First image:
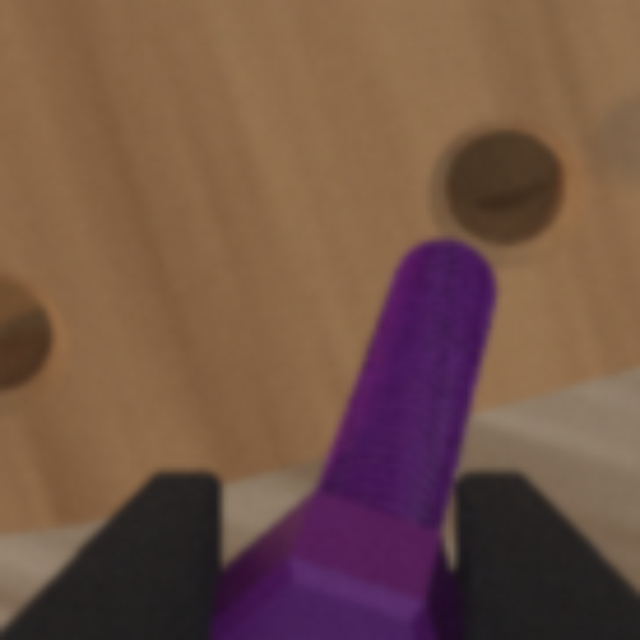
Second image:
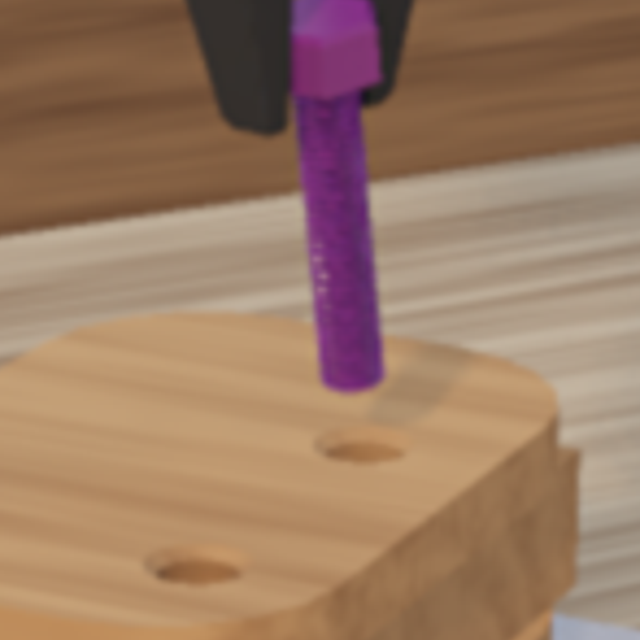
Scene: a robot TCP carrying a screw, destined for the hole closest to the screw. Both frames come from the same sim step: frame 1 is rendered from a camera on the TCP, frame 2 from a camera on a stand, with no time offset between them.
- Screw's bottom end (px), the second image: x=353, y=378
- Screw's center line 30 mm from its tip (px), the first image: x=350, y=605
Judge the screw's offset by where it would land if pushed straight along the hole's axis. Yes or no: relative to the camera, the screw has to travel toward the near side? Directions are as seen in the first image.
Yes
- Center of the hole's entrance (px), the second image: x=364, y=444
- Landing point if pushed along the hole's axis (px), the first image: x=439, y=231
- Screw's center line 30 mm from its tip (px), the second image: x=324, y=72
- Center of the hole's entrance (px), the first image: x=507, y=194
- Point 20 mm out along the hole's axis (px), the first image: x=541, y=338
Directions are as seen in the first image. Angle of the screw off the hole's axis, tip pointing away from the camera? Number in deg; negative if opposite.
-1
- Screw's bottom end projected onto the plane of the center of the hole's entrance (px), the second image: x=352, y=462
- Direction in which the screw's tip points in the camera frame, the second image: [0.07, 0.84, 0.54]
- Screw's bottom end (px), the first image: x=446, y=285
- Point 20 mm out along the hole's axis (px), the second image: x=365, y=234
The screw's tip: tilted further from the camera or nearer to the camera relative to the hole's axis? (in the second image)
Further
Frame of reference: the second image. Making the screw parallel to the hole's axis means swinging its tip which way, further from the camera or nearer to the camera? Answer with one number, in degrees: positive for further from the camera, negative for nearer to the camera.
-10
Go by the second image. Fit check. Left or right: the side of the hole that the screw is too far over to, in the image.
Left
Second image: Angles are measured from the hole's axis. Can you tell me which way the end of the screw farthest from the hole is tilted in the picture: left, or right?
Left
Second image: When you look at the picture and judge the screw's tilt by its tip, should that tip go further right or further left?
The tip should go further left.
